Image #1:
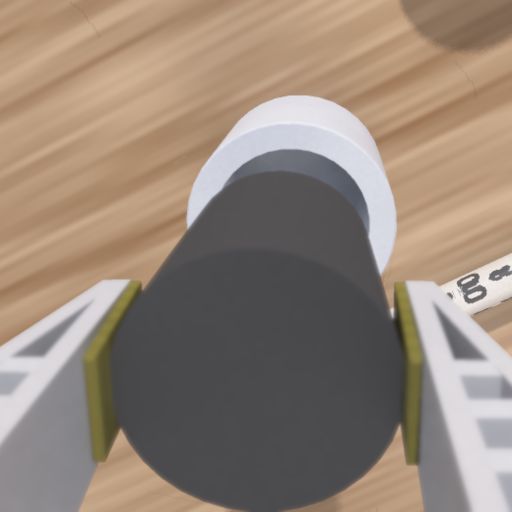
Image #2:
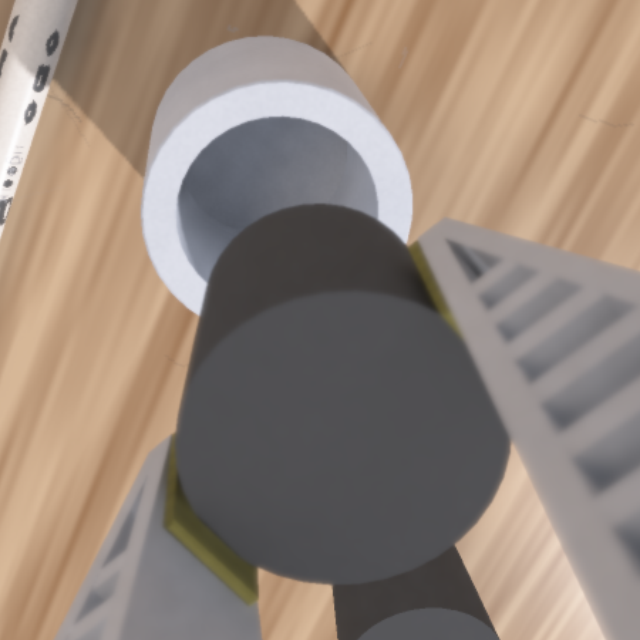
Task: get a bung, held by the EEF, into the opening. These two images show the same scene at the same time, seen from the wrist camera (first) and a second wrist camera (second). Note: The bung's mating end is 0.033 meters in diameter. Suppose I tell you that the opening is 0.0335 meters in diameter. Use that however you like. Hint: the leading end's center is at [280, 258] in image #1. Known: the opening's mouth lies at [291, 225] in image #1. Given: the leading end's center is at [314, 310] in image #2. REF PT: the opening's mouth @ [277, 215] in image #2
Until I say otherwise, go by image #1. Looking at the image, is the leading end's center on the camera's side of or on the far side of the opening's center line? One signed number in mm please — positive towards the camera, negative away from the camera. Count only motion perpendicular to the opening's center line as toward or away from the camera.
4.3
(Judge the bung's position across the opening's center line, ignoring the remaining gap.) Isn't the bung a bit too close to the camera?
Yes
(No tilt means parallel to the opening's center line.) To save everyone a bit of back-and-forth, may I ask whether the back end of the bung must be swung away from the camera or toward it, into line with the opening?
Toward
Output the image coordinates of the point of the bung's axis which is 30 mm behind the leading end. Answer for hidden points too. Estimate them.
[262, 357]
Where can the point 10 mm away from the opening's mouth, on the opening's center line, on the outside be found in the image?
[288, 241]
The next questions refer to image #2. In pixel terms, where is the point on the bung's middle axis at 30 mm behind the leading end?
[336, 416]
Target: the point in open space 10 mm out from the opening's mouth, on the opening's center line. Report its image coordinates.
[282, 237]
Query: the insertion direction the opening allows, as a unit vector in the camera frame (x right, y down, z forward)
[-0.03, -0.39, 0.92]
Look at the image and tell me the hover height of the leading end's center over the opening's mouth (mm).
29.8 mm
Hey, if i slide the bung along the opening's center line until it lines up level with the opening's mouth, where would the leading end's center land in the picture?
[294, 233]
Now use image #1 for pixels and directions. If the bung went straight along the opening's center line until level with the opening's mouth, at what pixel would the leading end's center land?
[290, 205]
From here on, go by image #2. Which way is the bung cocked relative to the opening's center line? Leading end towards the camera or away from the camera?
away
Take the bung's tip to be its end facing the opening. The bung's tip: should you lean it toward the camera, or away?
toward
